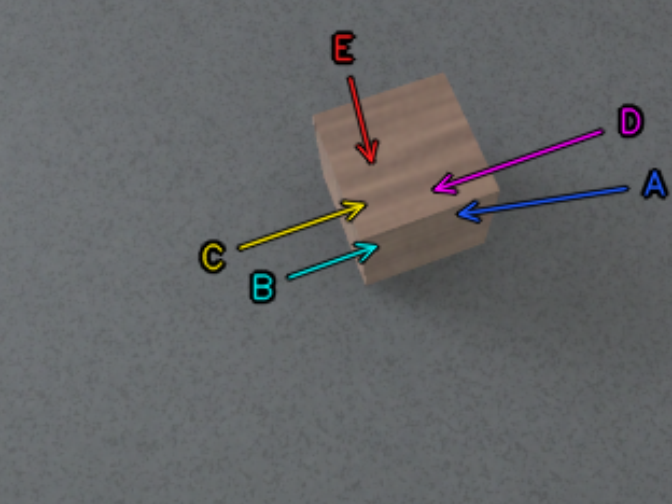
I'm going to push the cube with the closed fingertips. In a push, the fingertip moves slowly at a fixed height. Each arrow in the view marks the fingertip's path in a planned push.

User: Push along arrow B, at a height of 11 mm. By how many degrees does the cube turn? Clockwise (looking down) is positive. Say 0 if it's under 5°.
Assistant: -8
